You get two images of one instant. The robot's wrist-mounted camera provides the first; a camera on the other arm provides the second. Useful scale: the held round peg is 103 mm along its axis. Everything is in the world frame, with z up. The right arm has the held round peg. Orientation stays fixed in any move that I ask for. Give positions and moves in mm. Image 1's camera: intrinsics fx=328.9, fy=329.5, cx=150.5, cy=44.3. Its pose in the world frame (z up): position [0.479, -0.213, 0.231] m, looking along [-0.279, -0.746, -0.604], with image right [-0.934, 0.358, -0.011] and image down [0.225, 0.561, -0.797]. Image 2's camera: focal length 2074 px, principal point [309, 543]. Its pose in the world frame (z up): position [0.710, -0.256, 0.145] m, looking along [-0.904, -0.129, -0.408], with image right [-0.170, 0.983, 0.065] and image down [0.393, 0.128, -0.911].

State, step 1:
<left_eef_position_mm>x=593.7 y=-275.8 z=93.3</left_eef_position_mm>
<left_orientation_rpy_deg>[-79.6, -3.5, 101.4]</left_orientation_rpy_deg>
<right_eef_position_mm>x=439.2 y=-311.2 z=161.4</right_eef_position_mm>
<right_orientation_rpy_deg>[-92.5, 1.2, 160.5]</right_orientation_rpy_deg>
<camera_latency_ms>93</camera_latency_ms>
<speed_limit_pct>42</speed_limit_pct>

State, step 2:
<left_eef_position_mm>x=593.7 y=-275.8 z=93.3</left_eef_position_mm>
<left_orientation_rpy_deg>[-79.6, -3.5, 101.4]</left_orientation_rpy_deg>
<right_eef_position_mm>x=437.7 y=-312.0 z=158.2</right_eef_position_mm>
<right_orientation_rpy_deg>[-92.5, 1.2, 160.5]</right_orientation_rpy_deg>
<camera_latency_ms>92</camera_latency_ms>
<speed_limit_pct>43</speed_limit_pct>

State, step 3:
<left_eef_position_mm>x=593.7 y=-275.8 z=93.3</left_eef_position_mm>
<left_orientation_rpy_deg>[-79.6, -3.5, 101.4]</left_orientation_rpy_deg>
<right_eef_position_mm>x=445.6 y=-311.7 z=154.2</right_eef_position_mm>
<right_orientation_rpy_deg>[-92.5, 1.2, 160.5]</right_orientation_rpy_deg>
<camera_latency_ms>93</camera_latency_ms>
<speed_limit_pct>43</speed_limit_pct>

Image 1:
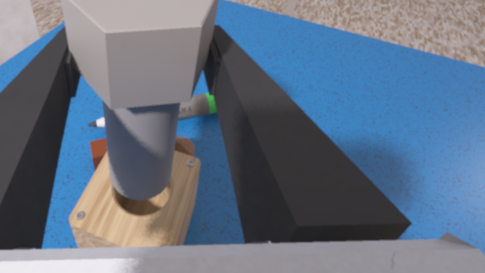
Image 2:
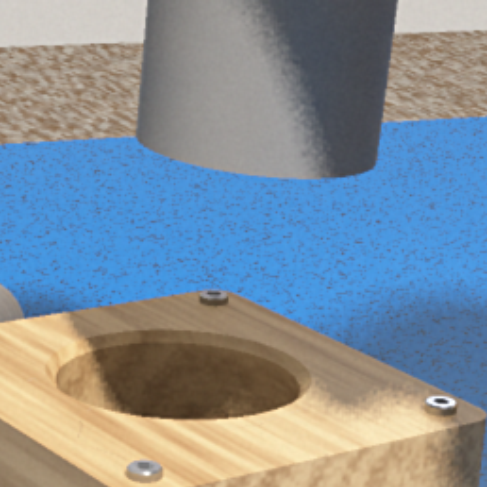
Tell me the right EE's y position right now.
-311.7 mm
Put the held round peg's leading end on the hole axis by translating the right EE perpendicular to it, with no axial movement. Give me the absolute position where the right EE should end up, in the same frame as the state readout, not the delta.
x=442.0 y=-321.4 z=154.2
